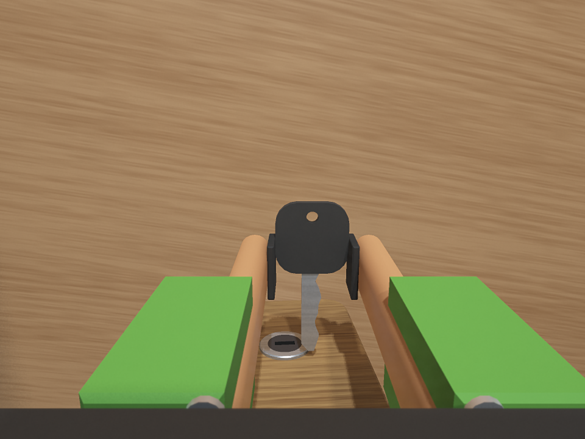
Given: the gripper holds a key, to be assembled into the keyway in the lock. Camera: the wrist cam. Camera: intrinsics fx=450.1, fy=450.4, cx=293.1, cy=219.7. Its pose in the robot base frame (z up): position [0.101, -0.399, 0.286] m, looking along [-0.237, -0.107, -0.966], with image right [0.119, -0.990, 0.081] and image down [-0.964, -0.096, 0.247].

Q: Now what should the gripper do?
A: Turn the key 5° counterclockwise, as seen from its tail end. Move the key 9.7 mm left and 7.3 mm farther from the camera. Then slide it straight in.
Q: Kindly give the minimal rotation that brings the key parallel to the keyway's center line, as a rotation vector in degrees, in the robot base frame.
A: [0, 0, 0]
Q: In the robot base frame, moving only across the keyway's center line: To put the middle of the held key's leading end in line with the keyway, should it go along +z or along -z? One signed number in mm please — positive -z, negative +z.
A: 8.1
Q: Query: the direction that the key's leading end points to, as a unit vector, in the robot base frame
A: [-0.99, -0.12, 0.00]
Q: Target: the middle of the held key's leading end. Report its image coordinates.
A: (310, 349)
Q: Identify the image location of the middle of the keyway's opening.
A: (284, 343)
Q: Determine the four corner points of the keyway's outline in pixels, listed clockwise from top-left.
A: (274, 341), (294, 341), (295, 344), (274, 345)
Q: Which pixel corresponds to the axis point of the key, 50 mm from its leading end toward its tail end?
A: (312, 215)
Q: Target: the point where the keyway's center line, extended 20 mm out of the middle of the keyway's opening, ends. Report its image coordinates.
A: (284, 294)
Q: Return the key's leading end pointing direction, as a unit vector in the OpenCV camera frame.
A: [0.00, 0.97, 0.25]
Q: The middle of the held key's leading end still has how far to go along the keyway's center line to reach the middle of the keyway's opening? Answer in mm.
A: 1.7 mm
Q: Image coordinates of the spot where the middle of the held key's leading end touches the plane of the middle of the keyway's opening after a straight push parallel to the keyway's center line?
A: (310, 353)
